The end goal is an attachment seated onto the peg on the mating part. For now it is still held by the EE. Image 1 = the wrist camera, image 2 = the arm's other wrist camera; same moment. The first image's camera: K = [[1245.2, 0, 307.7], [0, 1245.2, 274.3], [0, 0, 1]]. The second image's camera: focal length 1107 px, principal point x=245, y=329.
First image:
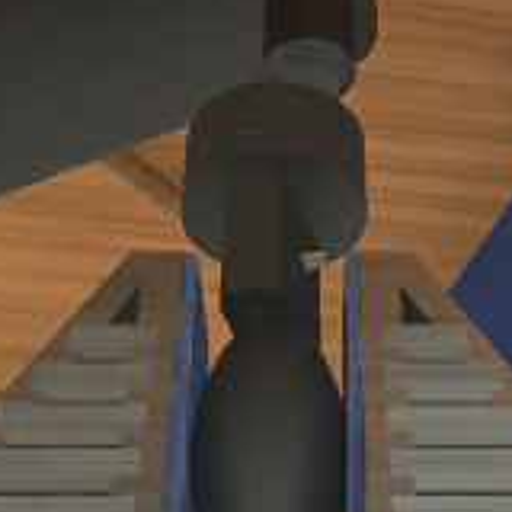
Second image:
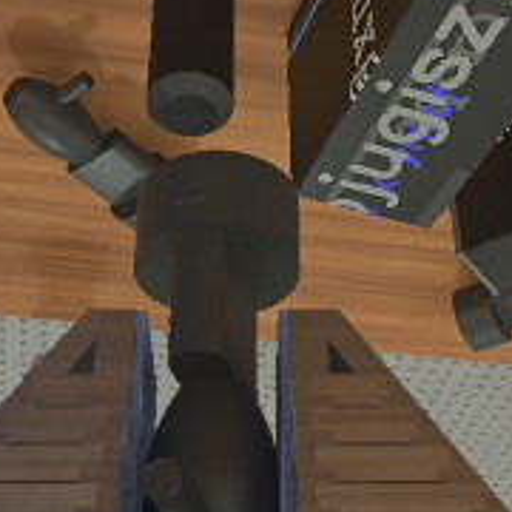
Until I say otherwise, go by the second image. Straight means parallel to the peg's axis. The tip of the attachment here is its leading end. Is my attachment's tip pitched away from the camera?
No.
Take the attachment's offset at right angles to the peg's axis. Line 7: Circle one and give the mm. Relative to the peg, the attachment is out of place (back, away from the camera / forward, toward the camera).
Back, away from the camera, 2.4 mm
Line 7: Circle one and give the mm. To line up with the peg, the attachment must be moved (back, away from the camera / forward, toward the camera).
Forward, toward the camera, 2.4 mm
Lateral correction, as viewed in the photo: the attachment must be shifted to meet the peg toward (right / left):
Left
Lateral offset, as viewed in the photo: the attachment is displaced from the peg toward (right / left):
Right
